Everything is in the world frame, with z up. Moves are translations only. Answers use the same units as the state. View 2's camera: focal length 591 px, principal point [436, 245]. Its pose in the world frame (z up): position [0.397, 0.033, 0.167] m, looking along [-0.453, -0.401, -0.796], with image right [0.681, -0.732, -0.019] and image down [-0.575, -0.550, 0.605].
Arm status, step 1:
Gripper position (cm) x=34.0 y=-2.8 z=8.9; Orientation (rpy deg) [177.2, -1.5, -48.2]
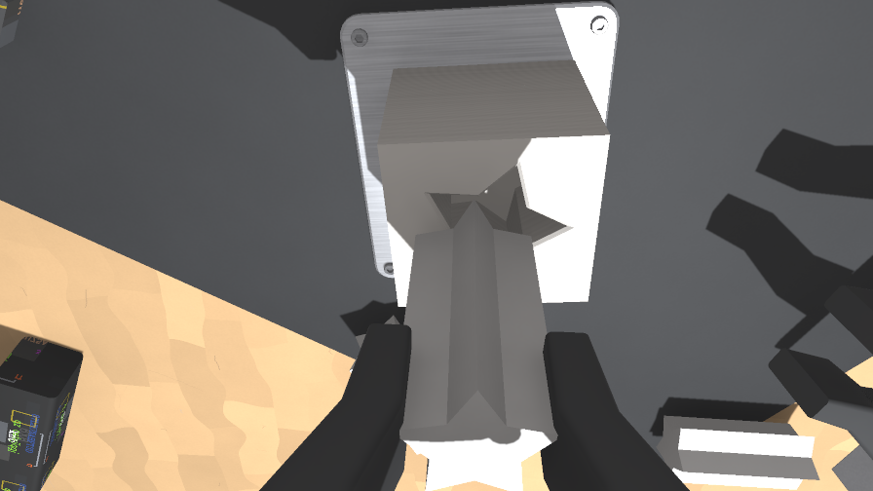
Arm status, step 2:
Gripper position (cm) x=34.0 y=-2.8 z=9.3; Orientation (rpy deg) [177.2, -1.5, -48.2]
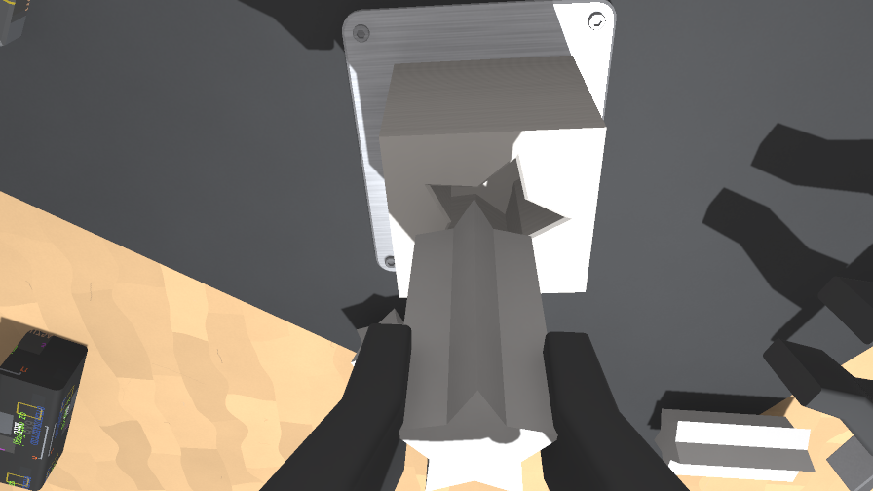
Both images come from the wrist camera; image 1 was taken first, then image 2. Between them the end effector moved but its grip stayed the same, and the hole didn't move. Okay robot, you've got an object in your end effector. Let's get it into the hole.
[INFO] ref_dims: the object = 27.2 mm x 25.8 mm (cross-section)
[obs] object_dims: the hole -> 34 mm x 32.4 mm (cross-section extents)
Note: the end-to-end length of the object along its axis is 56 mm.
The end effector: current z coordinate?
9.3 cm

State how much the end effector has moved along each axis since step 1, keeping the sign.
x=0.0 y=0.0 z=0.4

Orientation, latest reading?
[177.2, -1.5, -48.2]

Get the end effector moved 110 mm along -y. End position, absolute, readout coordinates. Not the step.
x=34.0 y=-13.8 z=9.3
